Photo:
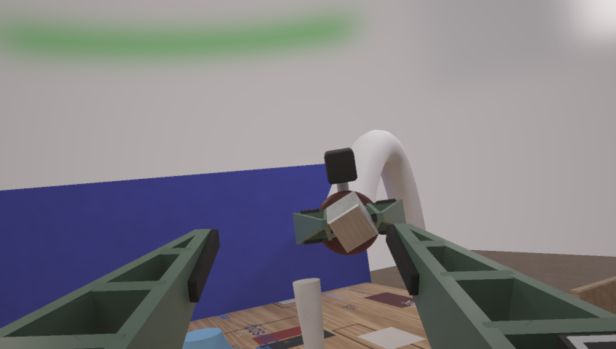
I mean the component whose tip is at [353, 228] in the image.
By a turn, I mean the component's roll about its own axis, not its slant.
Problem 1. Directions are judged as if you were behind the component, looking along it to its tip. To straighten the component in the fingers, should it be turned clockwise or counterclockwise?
Counterclockwise
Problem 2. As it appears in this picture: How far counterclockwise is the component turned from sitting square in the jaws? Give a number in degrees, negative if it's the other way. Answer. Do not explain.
26
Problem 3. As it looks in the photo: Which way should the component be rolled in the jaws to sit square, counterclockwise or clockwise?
Clockwise
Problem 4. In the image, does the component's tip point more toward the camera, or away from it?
Toward
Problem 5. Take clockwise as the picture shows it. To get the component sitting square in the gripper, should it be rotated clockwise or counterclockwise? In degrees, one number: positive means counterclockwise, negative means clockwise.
-26
